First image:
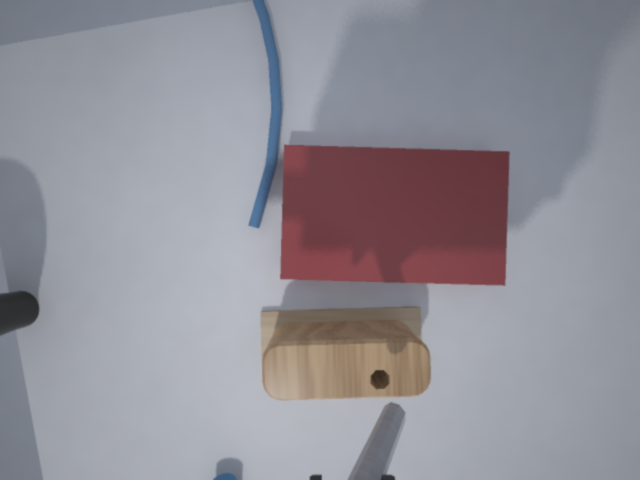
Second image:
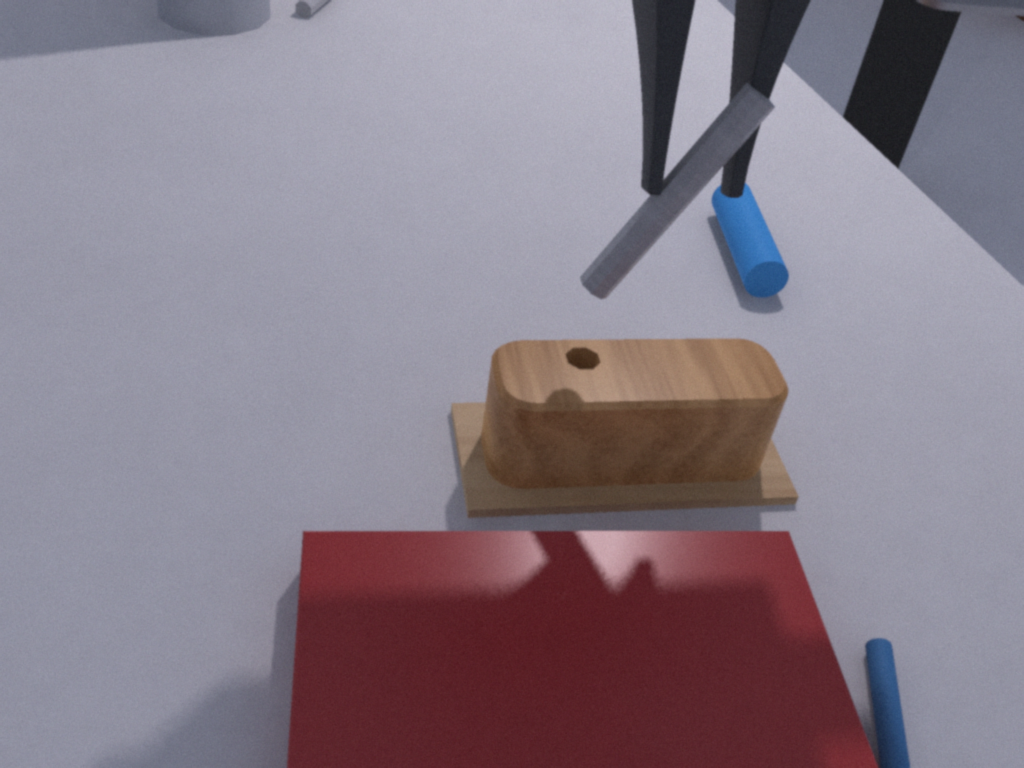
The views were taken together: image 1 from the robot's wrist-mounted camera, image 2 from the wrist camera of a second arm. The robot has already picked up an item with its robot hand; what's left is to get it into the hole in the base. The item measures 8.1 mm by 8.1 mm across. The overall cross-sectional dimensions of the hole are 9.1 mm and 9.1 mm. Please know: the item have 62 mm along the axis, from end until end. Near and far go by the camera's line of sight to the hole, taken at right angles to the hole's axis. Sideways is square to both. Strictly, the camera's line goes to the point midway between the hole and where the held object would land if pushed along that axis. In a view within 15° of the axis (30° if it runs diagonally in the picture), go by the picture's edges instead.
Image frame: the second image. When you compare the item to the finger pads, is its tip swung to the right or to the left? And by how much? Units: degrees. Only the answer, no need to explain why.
left, 30 degrees
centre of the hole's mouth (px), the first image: (379, 379)
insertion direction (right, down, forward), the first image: [0.00, 0.00, 1.00]
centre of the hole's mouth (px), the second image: (583, 358)
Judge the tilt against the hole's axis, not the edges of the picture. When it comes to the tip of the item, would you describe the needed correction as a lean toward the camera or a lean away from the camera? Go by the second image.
Away
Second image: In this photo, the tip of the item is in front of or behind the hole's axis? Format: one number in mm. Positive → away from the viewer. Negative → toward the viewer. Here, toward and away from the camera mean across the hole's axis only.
1.0
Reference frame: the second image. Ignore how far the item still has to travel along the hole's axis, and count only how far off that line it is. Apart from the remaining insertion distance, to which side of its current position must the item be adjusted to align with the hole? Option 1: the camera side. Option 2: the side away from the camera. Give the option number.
1
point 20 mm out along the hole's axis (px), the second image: (595, 299)
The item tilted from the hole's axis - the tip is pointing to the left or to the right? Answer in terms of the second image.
left
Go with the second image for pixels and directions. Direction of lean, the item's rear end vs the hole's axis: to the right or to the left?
right
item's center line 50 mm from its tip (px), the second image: (724, 137)
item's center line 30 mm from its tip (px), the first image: (369, 473)
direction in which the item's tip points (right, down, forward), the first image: [0.49, -0.03, 0.87]
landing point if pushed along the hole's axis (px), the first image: (381, 382)
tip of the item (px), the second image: (593, 287)
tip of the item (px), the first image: (394, 413)
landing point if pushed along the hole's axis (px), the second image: (579, 355)
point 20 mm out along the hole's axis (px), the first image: (391, 405)
